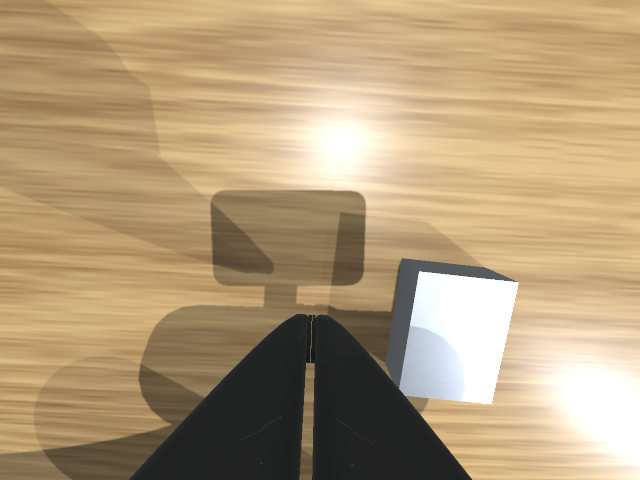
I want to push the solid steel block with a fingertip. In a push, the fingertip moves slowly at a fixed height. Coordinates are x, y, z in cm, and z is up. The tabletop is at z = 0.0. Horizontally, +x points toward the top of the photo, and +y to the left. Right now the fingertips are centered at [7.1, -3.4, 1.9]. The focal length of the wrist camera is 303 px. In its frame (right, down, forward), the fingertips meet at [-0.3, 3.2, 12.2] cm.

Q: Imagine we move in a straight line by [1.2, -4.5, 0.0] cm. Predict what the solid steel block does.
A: It slides, and turns clockwise by about 25° (seen from above).
